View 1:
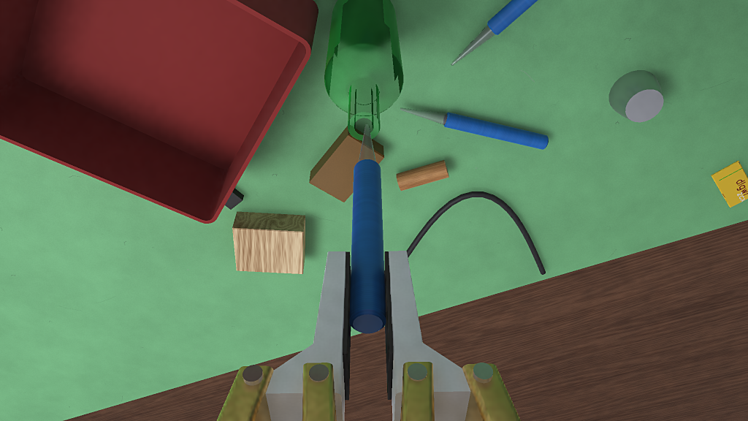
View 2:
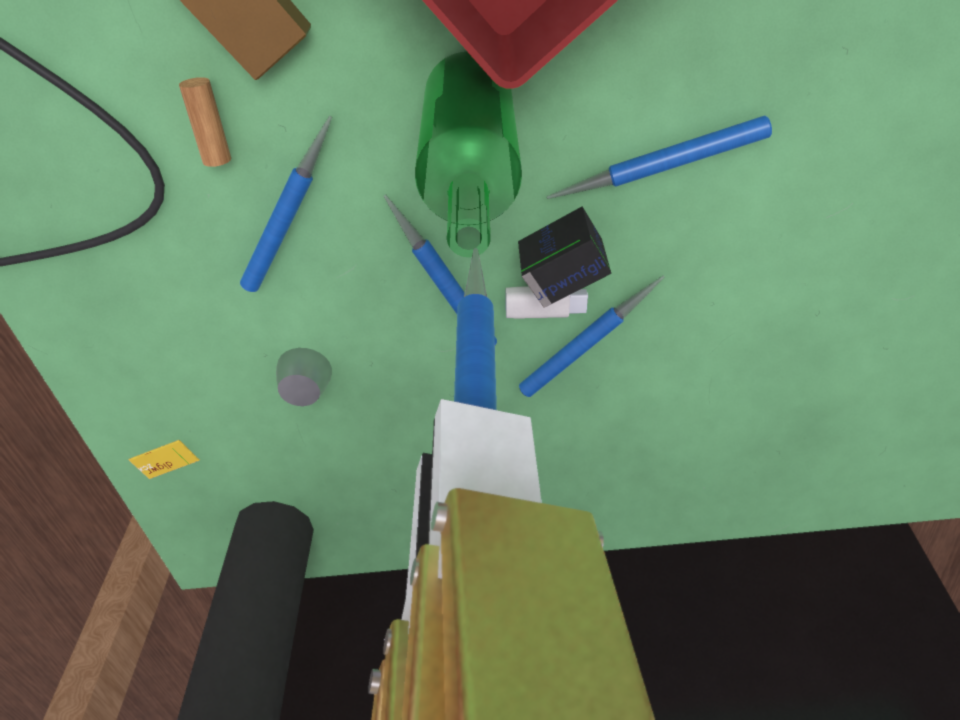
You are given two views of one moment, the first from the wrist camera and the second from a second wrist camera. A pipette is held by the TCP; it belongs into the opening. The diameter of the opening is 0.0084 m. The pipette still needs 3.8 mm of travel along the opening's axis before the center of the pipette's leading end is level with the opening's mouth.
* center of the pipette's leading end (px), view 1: [367, 125]
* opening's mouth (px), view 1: [363, 126]
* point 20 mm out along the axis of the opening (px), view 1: [363, 151]
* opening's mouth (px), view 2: [468, 238]
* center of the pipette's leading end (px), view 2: [475, 250]
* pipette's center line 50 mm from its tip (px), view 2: [475, 346]
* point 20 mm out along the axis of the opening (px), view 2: [468, 271]
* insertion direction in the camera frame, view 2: [-0.01, -0.63, 0.78]
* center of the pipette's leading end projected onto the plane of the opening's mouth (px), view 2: [475, 243]
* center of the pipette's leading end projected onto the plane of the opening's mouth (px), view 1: [367, 121]
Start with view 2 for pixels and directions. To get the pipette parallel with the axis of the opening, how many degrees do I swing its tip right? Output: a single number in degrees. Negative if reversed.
-1
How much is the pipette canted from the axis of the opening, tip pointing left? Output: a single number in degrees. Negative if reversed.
-1
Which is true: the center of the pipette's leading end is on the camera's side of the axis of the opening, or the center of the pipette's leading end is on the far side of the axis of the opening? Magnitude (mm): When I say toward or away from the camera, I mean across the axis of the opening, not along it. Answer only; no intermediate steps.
far side, 2.1 mm
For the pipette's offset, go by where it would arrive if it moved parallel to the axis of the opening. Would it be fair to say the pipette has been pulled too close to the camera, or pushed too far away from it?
pushed
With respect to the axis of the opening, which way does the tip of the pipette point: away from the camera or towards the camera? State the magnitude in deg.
0 degrees
